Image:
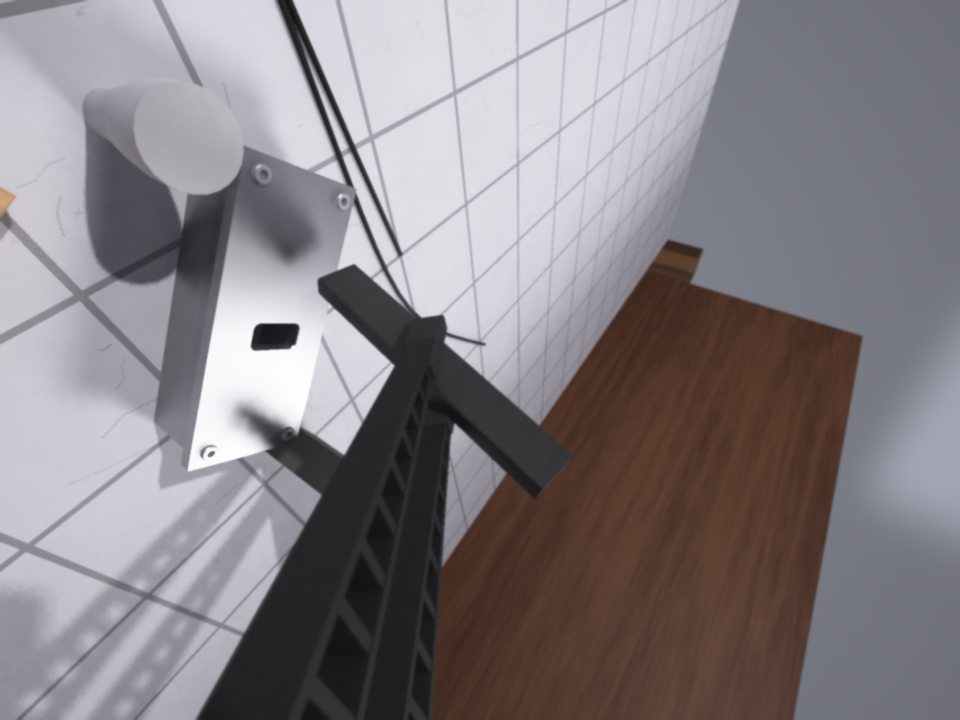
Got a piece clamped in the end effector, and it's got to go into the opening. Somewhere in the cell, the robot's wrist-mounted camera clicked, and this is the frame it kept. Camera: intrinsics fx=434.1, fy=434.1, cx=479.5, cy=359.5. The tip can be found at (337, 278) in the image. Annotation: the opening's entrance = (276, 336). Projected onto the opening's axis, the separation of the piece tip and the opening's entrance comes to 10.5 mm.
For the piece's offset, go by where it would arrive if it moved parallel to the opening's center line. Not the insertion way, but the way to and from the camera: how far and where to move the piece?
0.9 mm closer to the camera
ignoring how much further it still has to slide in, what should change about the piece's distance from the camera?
make it closer
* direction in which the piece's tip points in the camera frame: [-0.72, -0.62, 0.33]
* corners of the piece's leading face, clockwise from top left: (316, 278), (355, 262), (355, 279), (318, 295)
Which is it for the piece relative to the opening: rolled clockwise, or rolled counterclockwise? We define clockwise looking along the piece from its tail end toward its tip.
counterclockwise
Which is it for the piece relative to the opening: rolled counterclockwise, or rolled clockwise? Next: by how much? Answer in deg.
counterclockwise, 31.1°
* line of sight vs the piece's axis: 50.7°
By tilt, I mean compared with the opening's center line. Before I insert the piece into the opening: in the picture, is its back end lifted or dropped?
Dropped
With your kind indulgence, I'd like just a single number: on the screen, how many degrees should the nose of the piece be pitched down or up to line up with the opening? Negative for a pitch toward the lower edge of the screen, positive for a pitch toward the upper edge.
-14.2°
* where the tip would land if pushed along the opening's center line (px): (316, 269)
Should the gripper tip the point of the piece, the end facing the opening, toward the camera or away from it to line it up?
Away from it
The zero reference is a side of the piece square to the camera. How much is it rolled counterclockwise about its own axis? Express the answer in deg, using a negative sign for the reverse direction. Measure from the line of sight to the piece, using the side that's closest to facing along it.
-32.8
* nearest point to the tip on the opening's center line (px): (296, 348)
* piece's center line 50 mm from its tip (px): (440, 373)
